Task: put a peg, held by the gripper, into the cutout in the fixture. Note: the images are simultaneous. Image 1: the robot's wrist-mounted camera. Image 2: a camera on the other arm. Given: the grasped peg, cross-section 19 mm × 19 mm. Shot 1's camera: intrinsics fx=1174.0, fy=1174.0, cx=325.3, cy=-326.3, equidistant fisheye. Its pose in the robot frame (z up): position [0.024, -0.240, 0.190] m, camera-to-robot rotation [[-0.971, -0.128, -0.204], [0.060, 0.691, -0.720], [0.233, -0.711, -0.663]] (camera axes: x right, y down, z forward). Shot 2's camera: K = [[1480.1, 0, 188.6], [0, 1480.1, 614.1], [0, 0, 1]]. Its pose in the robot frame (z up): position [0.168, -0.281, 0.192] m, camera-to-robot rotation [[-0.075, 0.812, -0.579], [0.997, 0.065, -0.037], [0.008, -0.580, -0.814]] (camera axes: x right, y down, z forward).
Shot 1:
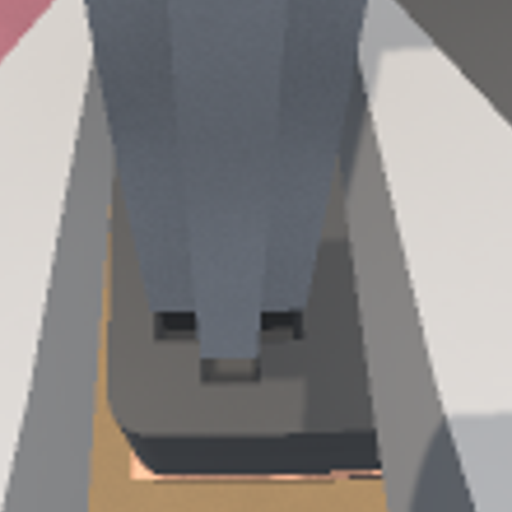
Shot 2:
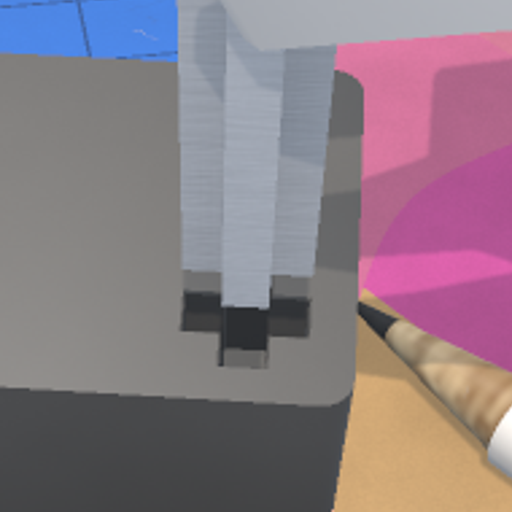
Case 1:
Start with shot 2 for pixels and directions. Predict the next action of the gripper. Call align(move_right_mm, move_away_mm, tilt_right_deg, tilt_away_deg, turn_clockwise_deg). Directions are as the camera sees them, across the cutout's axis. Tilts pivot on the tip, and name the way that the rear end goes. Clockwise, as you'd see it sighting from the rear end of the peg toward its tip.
align(0.0, 0.0, 0, 0, 0)
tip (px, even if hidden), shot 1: (227, 288)
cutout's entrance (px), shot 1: (227, 314)
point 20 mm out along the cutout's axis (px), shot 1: (226, 273)
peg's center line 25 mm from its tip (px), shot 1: (226, 223)
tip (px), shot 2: (248, 258)
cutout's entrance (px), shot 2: (246, 314)
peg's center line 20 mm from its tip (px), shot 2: (252, 161)
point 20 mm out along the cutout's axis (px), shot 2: (250, 227)
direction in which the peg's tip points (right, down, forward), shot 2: [0.01, 0.44, 0.90]
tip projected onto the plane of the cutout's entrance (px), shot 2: (246, 314)
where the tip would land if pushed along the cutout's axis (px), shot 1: (227, 314)
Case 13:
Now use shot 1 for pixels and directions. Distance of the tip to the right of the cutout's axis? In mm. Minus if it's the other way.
0.0
